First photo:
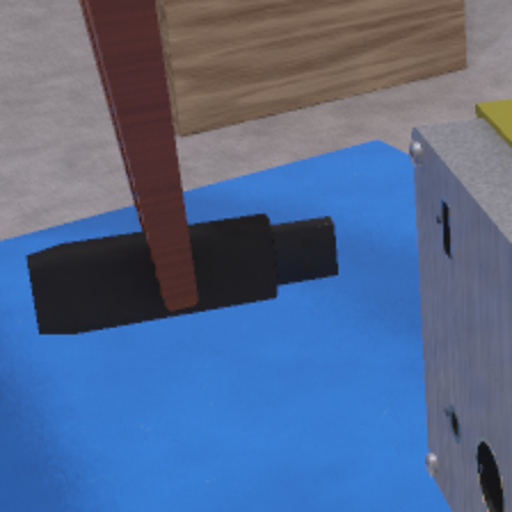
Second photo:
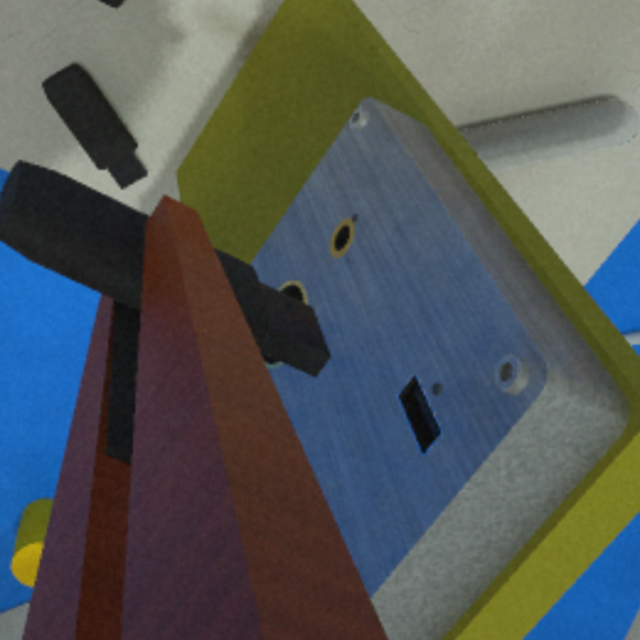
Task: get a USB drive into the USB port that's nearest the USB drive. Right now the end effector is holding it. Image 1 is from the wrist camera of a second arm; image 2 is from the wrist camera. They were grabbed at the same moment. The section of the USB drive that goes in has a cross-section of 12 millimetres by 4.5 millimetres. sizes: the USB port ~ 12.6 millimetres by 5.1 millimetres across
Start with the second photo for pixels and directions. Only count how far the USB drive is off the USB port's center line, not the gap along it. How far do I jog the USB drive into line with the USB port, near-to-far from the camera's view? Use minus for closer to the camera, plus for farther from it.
+1.0 mm
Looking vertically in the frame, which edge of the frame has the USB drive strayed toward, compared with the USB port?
The top edge
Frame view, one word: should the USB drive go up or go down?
down
